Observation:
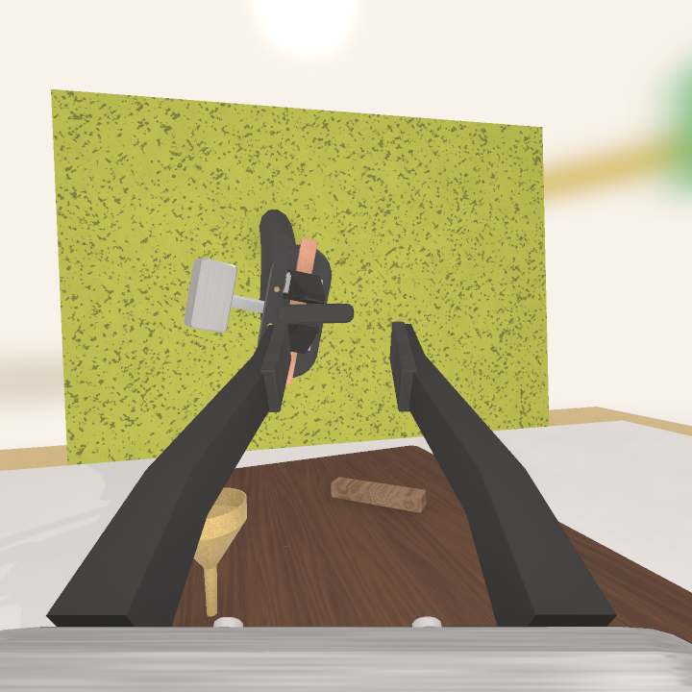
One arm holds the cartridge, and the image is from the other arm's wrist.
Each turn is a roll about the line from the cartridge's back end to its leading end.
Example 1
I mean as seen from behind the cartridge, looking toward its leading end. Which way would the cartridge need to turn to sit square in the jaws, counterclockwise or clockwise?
Counterclockwise

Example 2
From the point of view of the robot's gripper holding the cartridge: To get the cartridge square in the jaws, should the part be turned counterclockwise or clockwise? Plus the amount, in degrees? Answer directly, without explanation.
12 degrees counterclockwise
